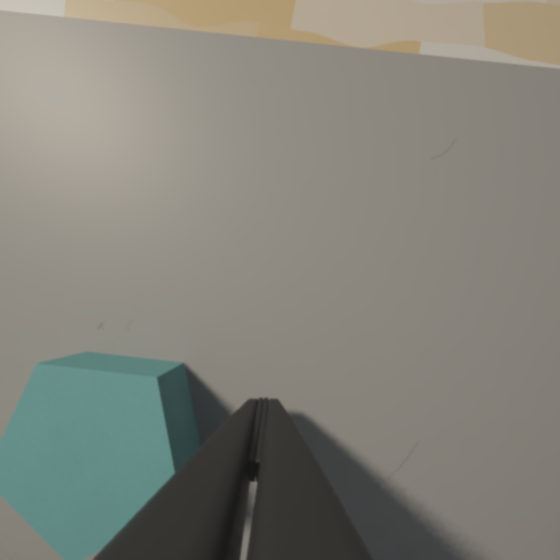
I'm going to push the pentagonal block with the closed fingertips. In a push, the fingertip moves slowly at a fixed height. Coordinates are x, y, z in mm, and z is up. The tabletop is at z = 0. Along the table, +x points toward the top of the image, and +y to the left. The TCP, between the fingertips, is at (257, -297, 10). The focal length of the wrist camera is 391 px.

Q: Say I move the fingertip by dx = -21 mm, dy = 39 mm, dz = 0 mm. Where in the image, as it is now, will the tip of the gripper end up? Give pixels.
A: (135, 476)

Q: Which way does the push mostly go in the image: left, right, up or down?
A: left

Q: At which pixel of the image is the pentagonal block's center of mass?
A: (108, 440)

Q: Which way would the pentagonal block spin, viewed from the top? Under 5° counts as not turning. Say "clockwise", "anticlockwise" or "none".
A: clockwise
